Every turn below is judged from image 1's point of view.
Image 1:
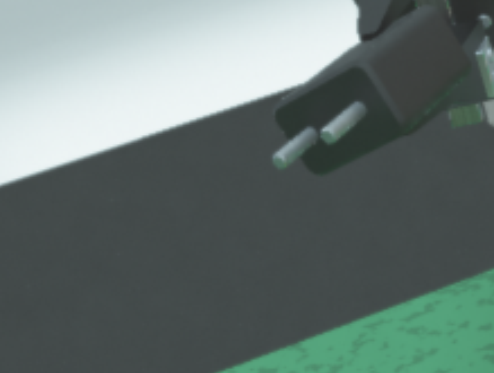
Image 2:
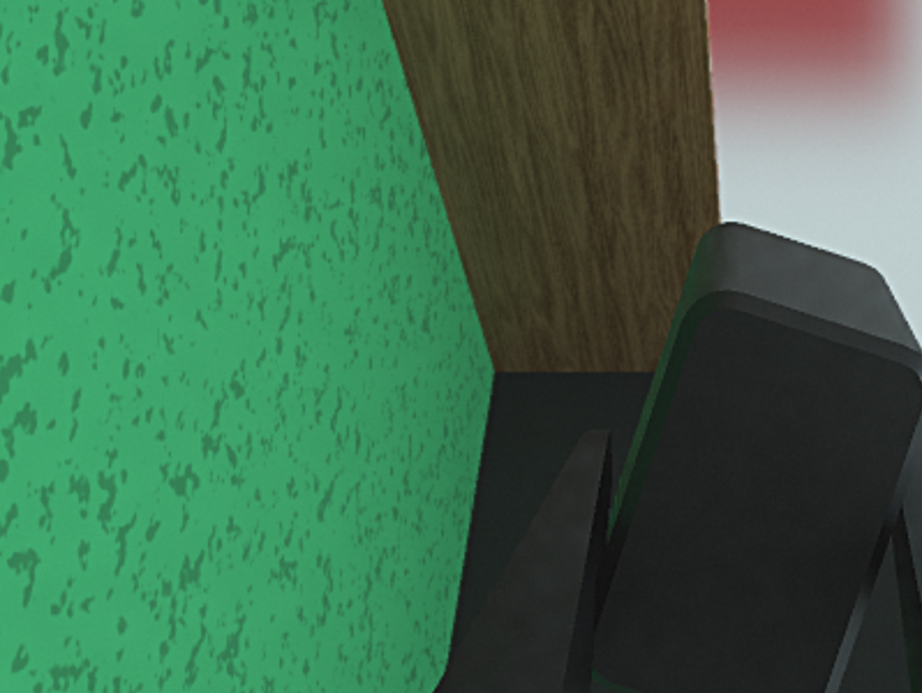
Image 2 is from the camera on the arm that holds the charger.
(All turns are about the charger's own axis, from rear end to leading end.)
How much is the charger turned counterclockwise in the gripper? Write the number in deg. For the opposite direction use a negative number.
+19

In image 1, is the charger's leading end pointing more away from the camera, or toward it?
Toward
